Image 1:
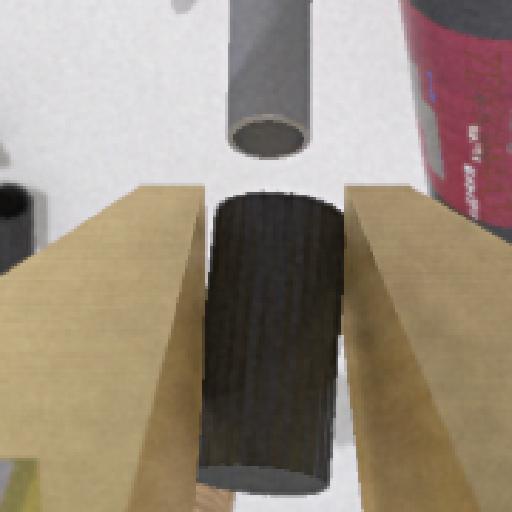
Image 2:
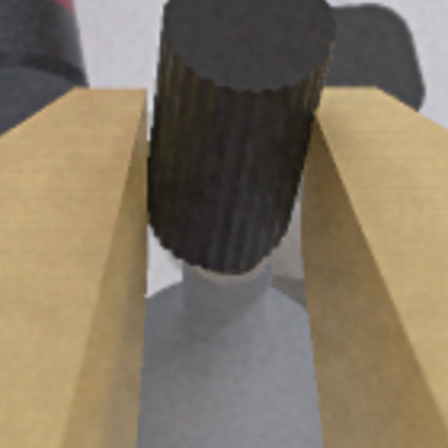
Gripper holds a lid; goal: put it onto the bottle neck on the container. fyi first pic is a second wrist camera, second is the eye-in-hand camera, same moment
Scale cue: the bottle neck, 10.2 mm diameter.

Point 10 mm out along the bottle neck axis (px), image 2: (232, 200)
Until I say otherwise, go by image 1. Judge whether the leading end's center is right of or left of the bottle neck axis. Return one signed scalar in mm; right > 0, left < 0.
1.6
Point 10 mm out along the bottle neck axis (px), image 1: (267, 214)
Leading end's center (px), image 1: (281, 217)
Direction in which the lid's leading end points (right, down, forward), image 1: [0.09, -0.94, 0.33]
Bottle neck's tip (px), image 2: (229, 241)
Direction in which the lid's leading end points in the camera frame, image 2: [-0.09, 0.54, 0.84]
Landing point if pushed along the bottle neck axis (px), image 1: (282, 133)
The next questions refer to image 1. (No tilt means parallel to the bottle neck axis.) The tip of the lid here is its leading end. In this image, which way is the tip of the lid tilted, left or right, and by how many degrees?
Right, 4 degrees
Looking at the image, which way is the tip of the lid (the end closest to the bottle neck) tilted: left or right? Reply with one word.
right
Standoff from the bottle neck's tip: 11.1 mm
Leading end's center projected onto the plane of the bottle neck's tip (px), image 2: (215, 251)
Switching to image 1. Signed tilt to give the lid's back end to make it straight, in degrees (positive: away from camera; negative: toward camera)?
-6°
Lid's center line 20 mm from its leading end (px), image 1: (266, 386)
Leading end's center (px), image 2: (217, 206)
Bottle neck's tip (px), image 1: (268, 139)
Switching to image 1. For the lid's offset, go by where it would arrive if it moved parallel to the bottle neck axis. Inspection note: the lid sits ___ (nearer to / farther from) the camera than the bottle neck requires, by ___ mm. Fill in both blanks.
Nearer to, 1.3 mm
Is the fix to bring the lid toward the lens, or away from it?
Away from the lens, 1.3 mm.
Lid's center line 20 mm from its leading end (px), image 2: (237, 92)
